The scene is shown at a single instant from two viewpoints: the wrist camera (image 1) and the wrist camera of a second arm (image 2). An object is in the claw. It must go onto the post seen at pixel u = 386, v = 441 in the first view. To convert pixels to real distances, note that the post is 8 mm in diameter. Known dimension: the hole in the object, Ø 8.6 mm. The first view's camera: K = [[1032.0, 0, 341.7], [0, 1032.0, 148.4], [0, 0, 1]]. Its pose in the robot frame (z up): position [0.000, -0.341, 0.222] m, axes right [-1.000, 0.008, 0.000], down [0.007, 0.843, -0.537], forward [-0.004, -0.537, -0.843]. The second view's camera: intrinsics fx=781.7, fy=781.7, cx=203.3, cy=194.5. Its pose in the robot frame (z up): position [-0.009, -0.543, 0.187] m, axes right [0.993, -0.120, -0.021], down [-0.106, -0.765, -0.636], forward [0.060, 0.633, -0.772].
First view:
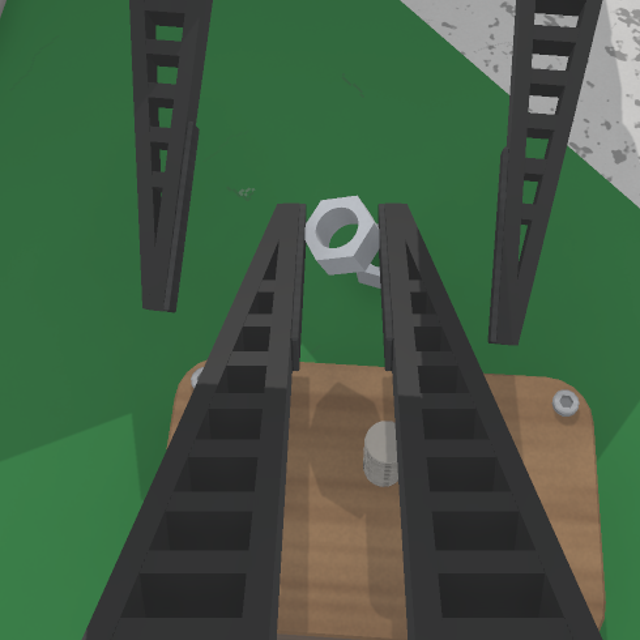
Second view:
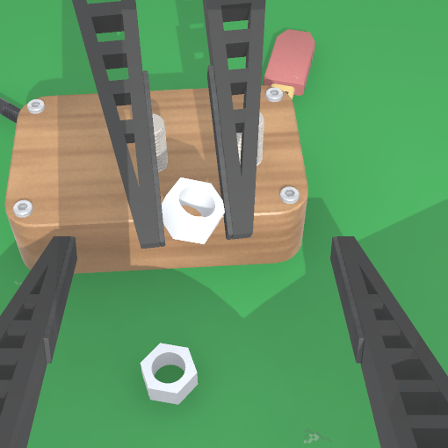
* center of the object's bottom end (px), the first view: (349, 243)
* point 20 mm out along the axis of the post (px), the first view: (391, 404)
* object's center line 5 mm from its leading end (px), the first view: (340, 231)
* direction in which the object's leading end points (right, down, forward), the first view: [0.36, 0.52, 0.78]
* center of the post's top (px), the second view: (149, 123)
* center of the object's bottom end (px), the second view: (187, 219)
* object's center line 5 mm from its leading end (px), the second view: (194, 206)
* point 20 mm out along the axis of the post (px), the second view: (143, 65)
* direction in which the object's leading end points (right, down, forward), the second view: [-0.34, 0.61, 0.71]
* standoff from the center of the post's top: 5 mm
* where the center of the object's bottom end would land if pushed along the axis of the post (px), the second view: (188, 231)
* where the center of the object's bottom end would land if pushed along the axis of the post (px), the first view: (349, 254)
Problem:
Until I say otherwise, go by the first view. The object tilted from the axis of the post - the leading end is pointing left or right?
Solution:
right
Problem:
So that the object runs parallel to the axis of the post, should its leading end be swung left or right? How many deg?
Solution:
21 degrees left
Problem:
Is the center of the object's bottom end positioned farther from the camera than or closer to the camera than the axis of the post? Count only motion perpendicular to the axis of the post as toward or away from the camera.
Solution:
farther
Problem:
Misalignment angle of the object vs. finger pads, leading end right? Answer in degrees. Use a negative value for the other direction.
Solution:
21
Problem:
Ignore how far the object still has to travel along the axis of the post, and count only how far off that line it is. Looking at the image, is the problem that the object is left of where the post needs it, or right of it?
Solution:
It's left of it.
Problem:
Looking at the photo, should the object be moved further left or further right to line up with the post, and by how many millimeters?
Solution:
Further right, 9 mm
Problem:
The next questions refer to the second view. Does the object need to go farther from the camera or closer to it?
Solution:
Farther from the camera, by 37 mm.
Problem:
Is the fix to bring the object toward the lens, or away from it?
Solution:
Away from the lens, 37 mm.
